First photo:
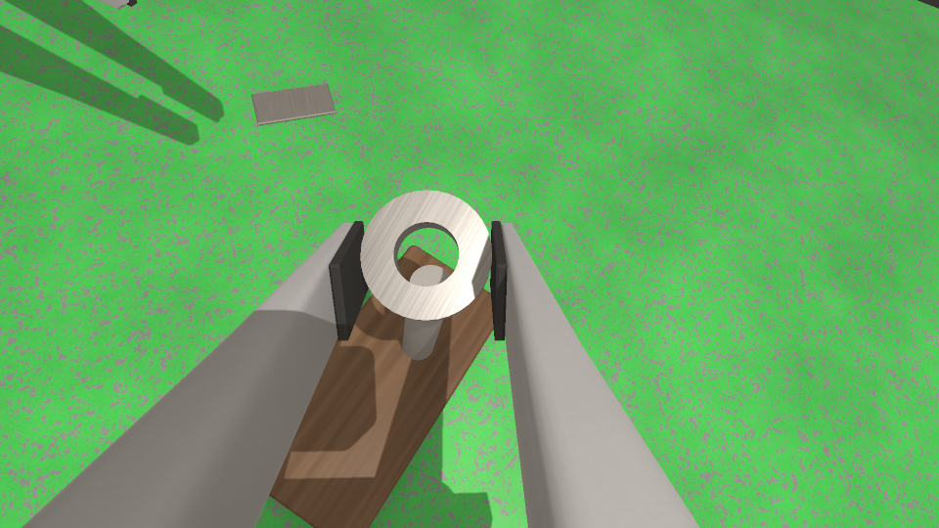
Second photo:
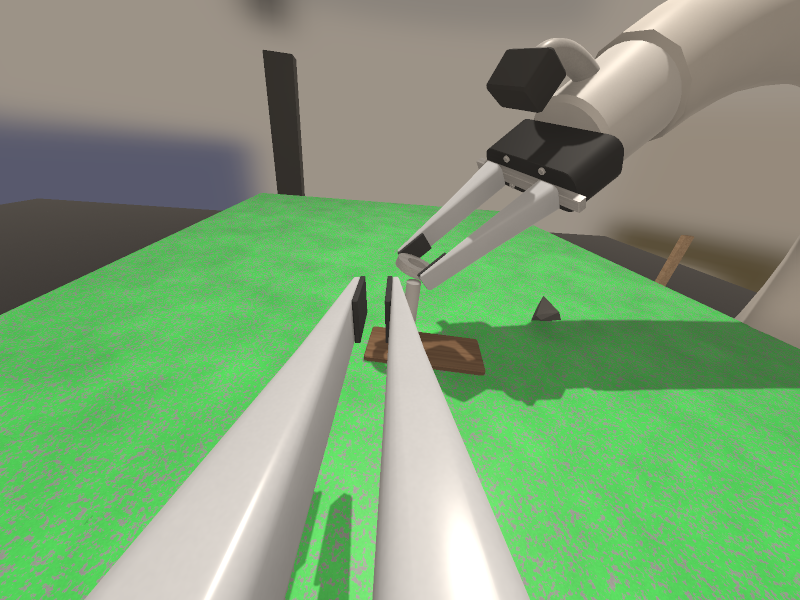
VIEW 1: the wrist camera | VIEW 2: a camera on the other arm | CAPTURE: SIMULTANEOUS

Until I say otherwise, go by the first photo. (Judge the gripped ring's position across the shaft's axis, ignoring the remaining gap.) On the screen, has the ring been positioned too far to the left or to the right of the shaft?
It has been positioned too far to the left.
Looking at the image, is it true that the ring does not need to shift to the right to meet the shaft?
No
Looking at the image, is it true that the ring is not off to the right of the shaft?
Yes
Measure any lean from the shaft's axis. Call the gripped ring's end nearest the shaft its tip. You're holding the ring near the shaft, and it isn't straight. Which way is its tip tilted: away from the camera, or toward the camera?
away
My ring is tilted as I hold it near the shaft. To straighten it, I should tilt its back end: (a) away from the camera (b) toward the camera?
a
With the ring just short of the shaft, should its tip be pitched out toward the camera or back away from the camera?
Out toward the camera
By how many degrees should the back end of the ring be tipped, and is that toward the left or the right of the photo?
6°, toward the right.
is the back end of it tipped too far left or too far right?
left
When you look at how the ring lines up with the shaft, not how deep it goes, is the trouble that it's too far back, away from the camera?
Yes
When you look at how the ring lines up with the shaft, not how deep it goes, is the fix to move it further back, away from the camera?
No
